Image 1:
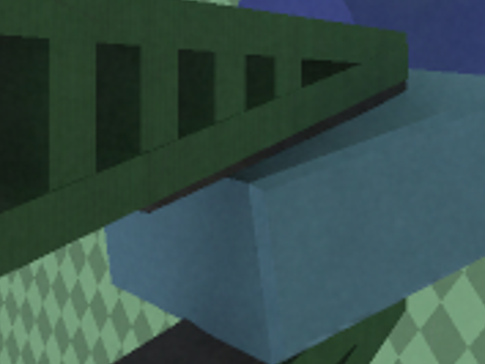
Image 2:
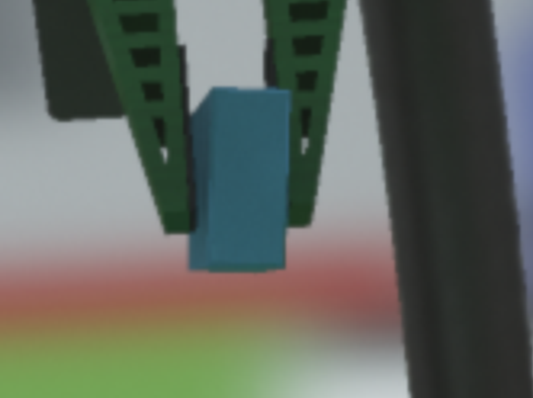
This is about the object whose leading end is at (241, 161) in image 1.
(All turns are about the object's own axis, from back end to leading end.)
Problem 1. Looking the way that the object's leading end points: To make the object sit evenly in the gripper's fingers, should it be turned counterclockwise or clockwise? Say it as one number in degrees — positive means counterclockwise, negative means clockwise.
-5
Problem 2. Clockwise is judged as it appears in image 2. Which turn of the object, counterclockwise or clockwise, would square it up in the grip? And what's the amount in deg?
Counterclockwise, 5°
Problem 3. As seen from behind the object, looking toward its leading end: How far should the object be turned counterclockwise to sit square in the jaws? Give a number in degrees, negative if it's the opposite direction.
-5
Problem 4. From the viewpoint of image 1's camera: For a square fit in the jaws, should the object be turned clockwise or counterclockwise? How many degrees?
Clockwise, 5°
